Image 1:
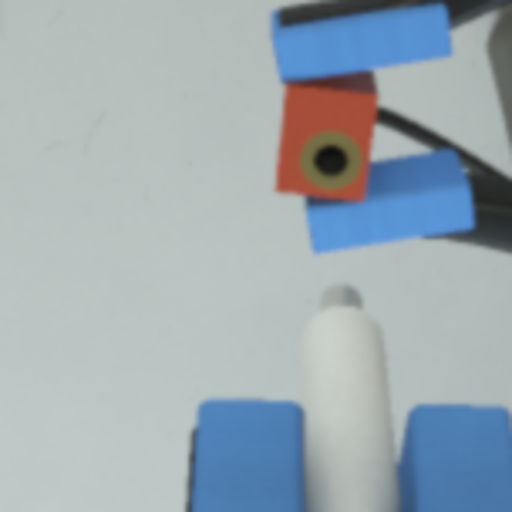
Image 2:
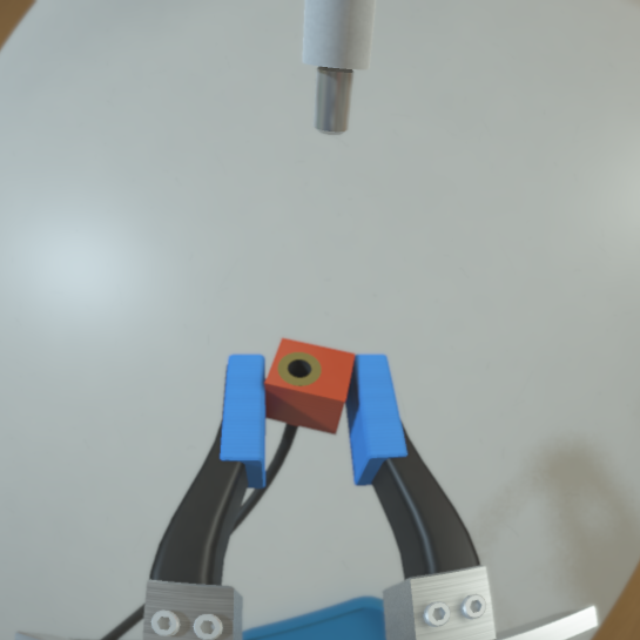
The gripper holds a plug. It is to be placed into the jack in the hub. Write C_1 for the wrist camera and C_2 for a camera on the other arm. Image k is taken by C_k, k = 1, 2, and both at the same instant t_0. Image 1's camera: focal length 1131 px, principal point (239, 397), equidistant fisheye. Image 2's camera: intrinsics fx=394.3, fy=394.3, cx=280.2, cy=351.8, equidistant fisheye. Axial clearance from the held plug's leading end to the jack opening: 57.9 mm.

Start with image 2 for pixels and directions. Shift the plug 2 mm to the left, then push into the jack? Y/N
Yes. It's already straight, so go ahead.
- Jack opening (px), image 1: (331, 160)
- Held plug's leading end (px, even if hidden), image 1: (340, 300)
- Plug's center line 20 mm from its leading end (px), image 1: (344, 381)
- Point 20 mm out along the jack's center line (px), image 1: (333, 203)
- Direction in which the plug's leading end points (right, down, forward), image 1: [0.06, -0.52, 0.85]
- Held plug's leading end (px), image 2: (330, 131)
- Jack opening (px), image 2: (299, 368)
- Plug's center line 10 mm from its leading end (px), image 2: (335, 70)
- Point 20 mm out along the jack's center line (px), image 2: (304, 308)
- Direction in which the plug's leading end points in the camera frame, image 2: [-0.02, 0.66, 0.75]
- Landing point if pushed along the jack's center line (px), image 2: (306, 370)
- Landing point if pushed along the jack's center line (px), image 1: (332, 151)
